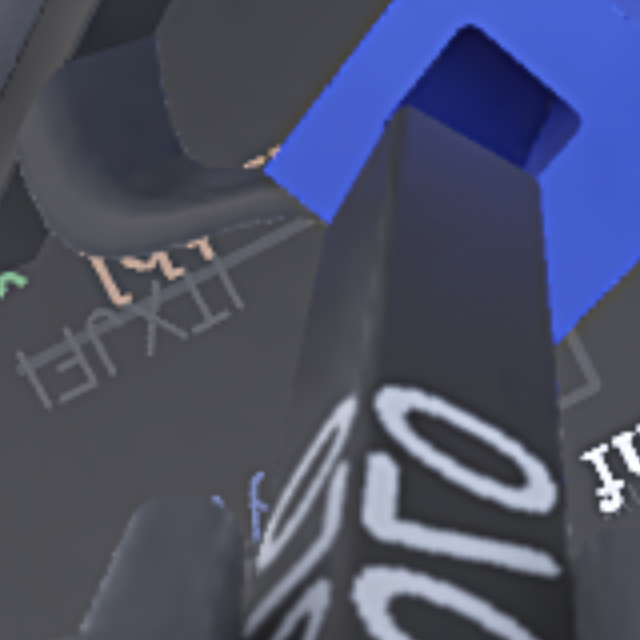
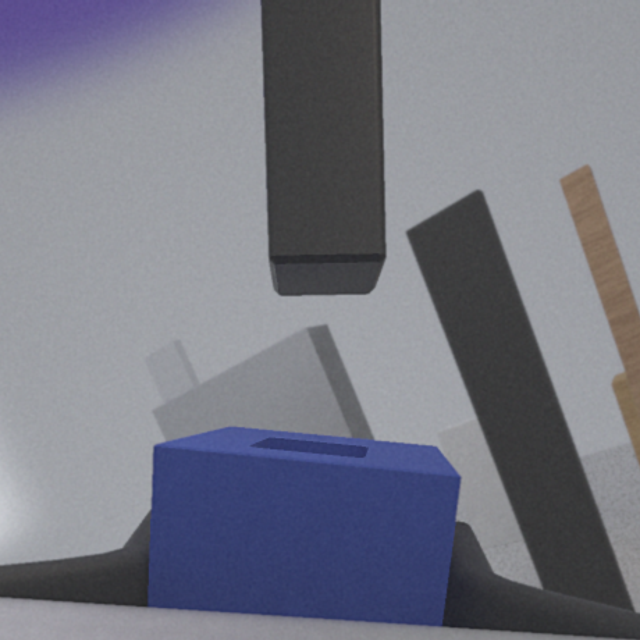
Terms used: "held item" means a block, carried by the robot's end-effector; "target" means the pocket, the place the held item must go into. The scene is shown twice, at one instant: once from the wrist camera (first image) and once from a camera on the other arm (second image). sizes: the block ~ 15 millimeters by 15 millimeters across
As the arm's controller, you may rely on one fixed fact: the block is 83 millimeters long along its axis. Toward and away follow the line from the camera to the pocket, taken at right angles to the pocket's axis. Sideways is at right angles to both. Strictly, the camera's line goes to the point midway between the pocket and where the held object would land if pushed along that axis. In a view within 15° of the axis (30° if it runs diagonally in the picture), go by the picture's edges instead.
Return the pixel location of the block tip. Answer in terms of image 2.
(326, 280)

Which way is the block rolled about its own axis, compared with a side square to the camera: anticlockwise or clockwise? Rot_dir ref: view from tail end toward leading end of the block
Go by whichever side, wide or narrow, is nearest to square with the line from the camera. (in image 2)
anticlockwise

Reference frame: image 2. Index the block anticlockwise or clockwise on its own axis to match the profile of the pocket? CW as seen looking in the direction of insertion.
clockwise

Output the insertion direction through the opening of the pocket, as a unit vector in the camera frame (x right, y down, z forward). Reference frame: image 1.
[0.23, -0.52, 0.82]

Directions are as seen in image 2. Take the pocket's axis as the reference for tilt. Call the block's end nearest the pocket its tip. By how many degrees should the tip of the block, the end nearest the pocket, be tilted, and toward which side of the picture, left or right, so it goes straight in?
6° to the left

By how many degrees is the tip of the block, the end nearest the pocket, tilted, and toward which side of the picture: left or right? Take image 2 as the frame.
6° to the right

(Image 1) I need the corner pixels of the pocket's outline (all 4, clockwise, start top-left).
(467, 17), (588, 120), (491, 229), (375, 132)

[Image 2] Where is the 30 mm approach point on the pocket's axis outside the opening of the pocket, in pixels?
(331, 225)

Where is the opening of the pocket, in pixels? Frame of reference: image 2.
(312, 446)

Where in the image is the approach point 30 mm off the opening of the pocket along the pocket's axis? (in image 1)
(414, 239)

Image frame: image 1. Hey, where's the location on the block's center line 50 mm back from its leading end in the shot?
(413, 482)

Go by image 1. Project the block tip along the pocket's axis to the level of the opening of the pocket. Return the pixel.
(480, 126)

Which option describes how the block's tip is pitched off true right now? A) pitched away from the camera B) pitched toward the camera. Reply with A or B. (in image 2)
B

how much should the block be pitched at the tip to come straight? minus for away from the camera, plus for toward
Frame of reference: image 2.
-9°

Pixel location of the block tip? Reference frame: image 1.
(432, 208)

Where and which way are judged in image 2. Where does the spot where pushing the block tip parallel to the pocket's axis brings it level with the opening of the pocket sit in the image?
(312, 446)

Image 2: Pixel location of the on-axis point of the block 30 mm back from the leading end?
(320, 55)

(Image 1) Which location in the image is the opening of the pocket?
(480, 126)

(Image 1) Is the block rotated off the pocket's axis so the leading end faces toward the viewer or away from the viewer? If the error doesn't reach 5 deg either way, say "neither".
away

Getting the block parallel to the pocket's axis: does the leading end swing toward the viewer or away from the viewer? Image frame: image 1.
toward
